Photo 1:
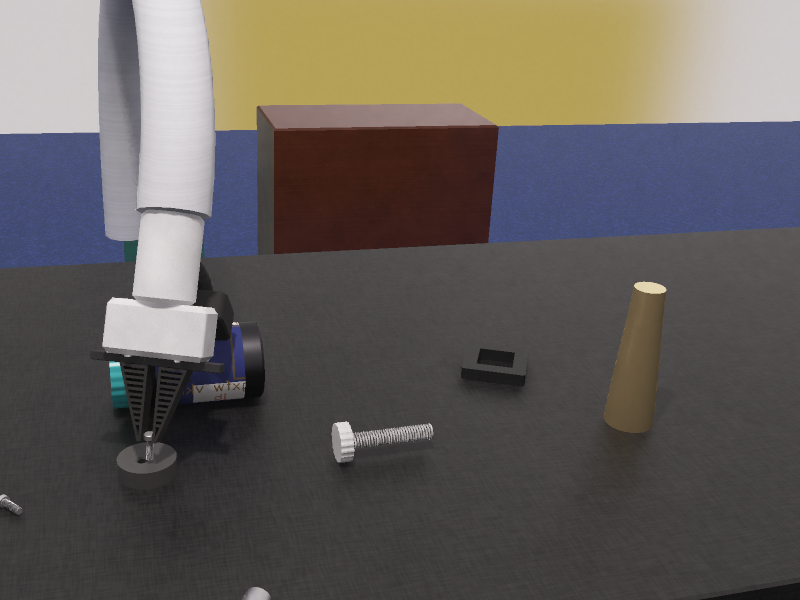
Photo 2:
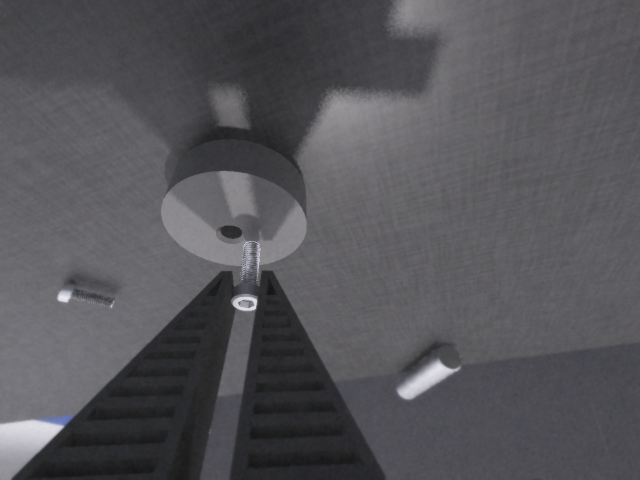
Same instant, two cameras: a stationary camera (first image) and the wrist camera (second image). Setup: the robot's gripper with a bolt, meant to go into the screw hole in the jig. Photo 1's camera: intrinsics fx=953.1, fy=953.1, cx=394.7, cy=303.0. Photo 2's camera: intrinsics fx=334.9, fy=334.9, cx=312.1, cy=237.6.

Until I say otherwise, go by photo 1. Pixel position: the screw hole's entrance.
(142,460)
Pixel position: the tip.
(149,459)
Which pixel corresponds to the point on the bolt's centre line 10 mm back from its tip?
(149,446)
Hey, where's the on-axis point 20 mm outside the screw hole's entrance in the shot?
(140,435)
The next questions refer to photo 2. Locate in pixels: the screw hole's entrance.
(230,235)
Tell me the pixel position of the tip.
(252,245)
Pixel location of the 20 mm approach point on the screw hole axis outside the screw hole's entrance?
(220,294)
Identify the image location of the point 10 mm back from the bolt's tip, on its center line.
(249,273)
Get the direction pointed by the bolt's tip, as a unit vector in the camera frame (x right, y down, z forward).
[-0.05, -0.74, 0.67]
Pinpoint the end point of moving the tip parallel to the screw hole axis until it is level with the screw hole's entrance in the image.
(253,239)
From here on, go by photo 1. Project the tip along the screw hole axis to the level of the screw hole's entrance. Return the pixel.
(150,462)
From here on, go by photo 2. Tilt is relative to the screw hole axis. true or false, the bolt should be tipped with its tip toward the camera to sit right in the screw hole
true
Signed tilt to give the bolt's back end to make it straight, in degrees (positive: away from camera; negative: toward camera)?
+4°
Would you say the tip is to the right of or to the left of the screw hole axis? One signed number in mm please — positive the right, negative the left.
+6.6
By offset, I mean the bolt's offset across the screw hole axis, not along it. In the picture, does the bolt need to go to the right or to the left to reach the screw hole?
It needs to go to the left.
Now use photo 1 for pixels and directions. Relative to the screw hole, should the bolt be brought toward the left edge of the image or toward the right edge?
It should be brought toward the left edge.
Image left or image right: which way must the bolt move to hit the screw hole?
Image left
